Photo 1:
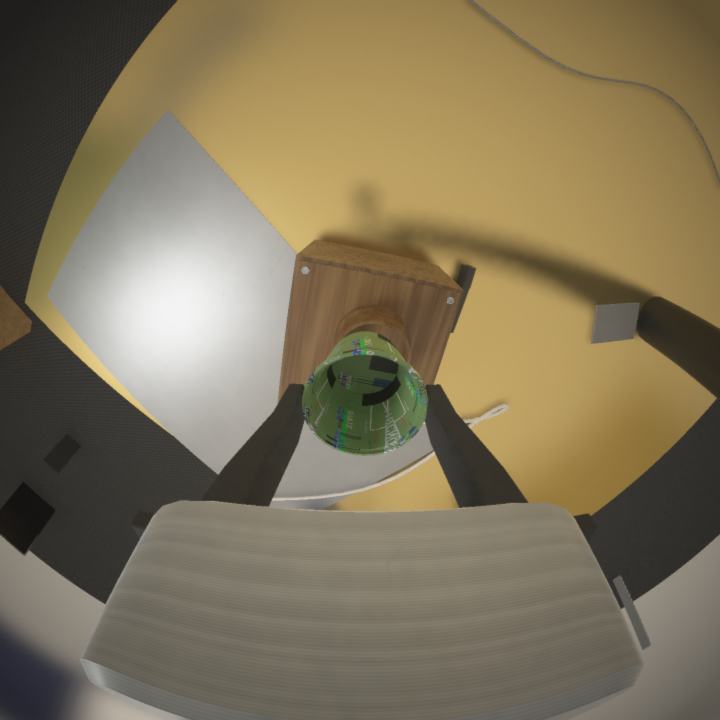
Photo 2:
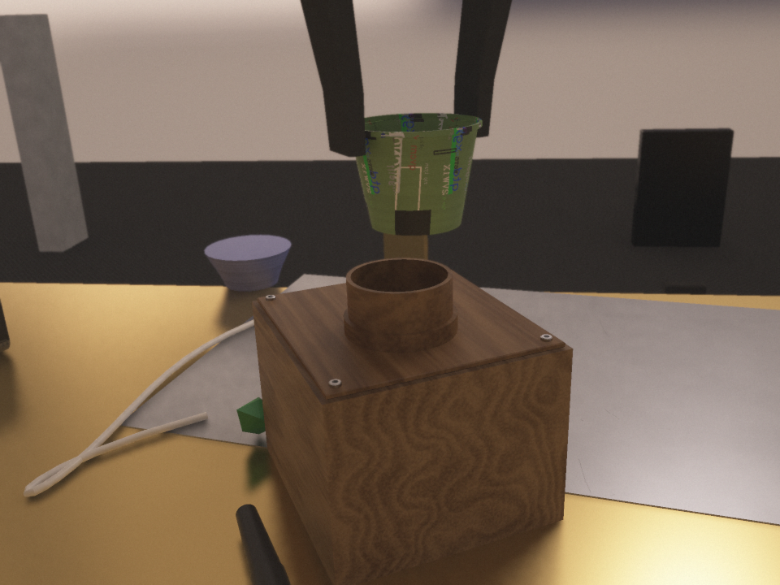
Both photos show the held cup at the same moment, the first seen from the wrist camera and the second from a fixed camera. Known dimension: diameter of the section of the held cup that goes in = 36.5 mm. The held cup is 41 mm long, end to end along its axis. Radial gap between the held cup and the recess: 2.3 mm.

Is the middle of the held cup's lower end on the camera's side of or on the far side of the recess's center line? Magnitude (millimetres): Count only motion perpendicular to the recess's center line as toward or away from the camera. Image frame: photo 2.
Camera's side, 3.1 mm
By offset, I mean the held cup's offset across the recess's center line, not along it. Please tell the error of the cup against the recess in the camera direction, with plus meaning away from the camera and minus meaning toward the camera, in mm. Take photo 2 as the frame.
-3.1 mm
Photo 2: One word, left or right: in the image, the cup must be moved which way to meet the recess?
left
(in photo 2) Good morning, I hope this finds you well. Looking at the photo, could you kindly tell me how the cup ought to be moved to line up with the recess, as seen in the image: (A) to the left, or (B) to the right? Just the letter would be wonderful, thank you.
A
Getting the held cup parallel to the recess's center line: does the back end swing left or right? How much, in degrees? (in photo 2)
0.0°
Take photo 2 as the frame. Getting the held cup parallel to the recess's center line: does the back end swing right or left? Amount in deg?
0.0°
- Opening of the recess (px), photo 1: (372, 356)
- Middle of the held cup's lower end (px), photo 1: (365, 364)
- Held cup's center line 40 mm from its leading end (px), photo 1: (364, 407)
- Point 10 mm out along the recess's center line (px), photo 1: (372, 364)
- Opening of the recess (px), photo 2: (399, 274)
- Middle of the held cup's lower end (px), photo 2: (415, 223)
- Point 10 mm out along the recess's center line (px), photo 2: (398, 251)
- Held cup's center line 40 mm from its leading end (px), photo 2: (413, 123)
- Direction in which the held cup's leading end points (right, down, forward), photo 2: [0.03, 0.94, 0.35]
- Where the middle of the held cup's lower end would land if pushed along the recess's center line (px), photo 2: (416, 276)
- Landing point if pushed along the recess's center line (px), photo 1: (365, 346)
